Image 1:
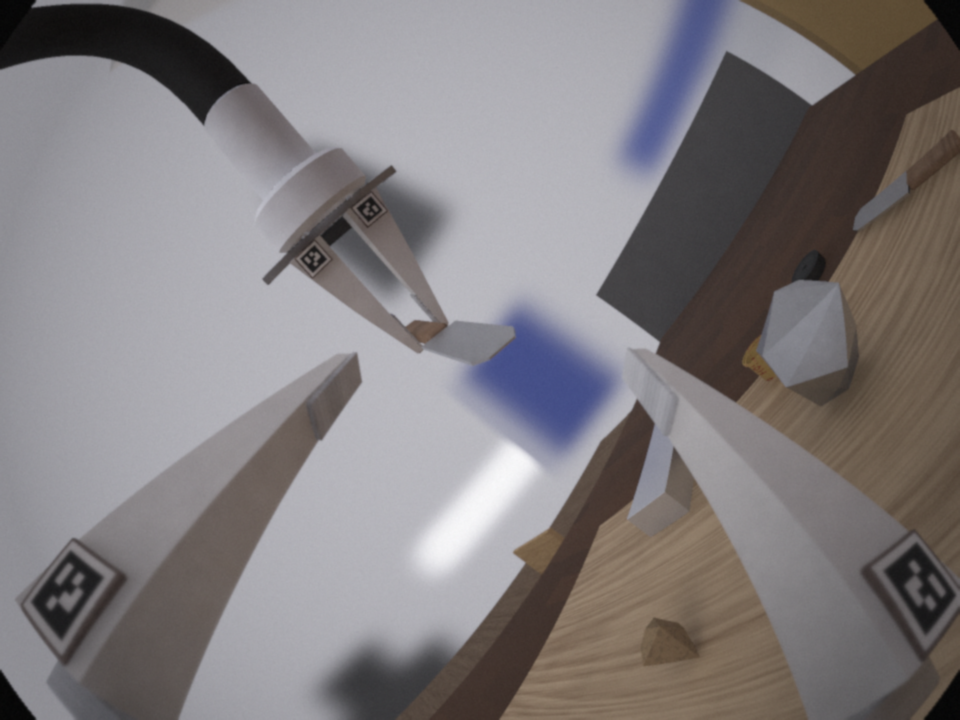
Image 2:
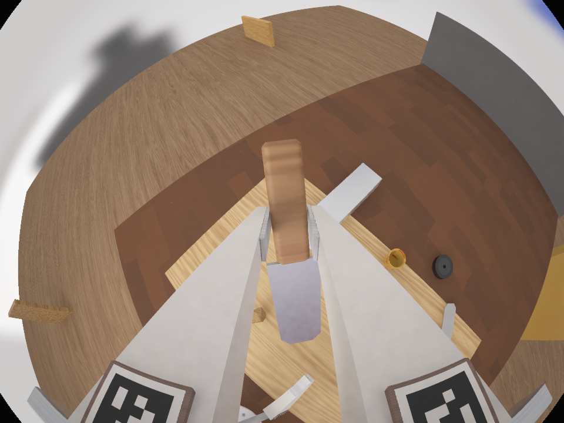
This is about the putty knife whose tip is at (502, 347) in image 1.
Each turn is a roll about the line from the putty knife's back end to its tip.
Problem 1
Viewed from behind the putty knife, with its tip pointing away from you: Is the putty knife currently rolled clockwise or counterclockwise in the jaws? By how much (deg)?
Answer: counterclockwise, 9 degrees
